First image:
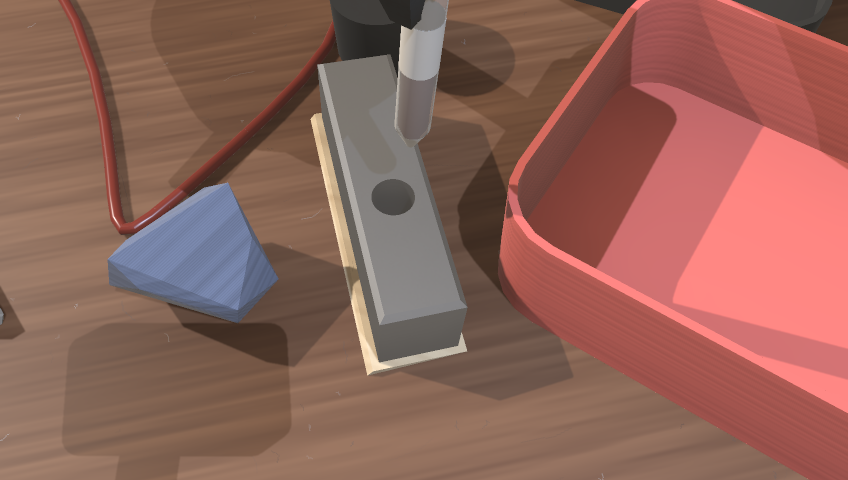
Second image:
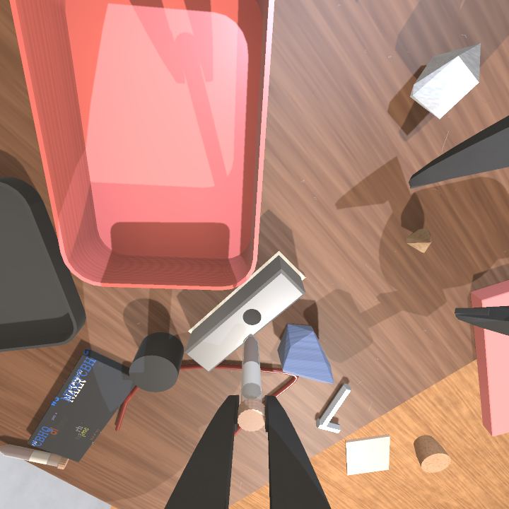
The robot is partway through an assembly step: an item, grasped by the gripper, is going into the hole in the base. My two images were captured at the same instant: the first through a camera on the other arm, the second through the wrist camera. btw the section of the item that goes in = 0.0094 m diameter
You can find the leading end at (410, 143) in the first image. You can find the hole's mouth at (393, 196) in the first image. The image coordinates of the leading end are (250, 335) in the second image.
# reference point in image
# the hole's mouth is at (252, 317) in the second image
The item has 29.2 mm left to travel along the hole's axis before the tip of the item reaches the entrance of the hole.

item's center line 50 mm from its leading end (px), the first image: (425, 6)
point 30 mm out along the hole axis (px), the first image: (395, 134)
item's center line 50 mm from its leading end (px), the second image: (251, 395)
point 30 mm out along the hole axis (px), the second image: (251, 342)
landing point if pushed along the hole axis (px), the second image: (251, 311)
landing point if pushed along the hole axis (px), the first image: (406, 203)

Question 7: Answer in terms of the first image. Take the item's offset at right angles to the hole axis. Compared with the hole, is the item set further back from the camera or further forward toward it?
Further forward

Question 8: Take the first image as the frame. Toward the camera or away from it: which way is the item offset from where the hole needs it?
Toward

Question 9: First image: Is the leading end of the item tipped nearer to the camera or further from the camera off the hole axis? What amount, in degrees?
further, 3 deg

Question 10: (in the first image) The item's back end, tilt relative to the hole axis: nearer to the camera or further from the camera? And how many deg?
nearer, 3 deg

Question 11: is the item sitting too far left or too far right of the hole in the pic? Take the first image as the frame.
too far right

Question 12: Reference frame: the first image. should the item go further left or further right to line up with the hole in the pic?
further left

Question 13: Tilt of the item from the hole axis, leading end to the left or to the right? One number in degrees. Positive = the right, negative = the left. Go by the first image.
-1
